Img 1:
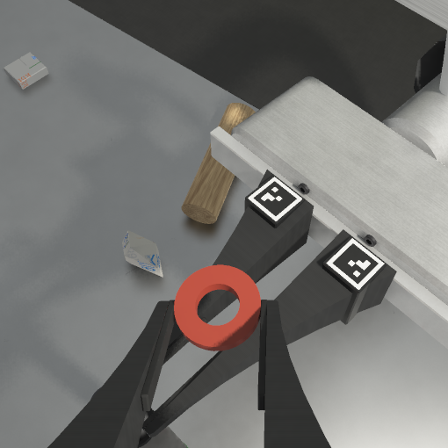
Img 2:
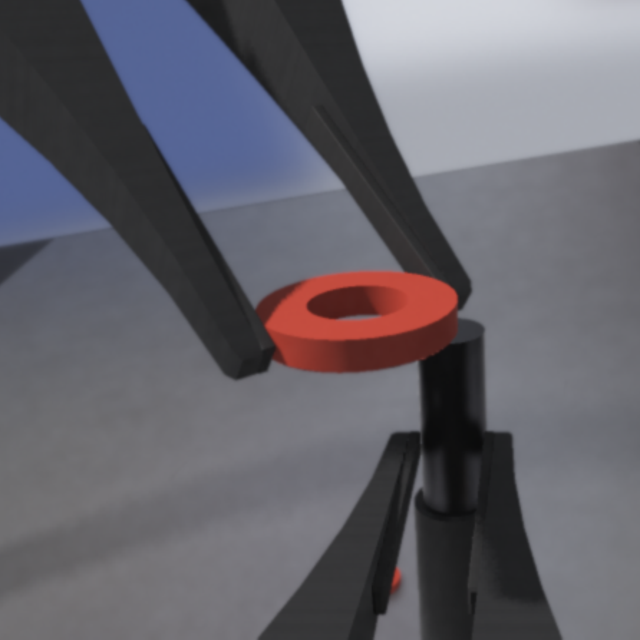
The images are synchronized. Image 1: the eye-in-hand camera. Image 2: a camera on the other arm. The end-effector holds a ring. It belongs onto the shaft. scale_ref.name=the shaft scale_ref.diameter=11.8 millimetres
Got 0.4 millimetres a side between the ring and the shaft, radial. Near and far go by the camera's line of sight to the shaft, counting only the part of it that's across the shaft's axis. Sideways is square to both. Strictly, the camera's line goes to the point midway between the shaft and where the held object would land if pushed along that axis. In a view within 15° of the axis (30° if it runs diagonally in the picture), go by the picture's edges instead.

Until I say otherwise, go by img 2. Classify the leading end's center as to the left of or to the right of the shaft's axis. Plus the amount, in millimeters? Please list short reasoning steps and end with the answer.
Leading end at [360, 333], shaft at [450, 330]
Gap along the axis ≈ 15.2 mm
Pushed straight on, it lands at [367, 441]
Its miss has a component of 86.7 px to the left
Scale that way ≈ 6.72 px/mm
Offset = 86.7 / 6.72 = 12.9 mm
Answer: Left, 12.9 mm
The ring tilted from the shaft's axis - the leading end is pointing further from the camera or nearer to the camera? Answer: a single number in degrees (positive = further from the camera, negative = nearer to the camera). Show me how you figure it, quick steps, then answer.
If it were straight, the ring would be seen about 68° from end-on
It's seen about 68° from end-on
Its rear end leans 68 - 68 = 0°
Answer: 0
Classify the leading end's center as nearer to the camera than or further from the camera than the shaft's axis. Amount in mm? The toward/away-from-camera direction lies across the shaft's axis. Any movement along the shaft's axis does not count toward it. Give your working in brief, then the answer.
Img 2: leading end at [360, 333], shaft at [450, 330]
Img 1: leading end at [218, 309], shaft at [109, 404]
Let g be the gap along the axis, d the offset away from img 2's camera, and s the offset to the right in img 2
s ≈ -12.9 mm
In img 2 it looks 0.1 mm out along the axis: 0.93 g + 0.37 d + 0.02 s = 0.1
In img 1 it looks -37.3 mm across the axis (down is positive): 1.0 d + 0.02 s = -37.3
Solving: g = 15.1 mm, d = -37.0 mm
Answer: Nearer, 37.0 mm
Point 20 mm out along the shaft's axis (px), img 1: [89, 387]
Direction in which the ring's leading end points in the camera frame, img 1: [-0.01, 0.52, 0.86]
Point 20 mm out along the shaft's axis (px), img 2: [446, 217]
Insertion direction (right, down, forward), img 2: [0.00, 0.96, 0.29]
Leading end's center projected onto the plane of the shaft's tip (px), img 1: [223, 327]
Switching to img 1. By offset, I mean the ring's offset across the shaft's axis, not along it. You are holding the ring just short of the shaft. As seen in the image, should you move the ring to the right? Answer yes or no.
No
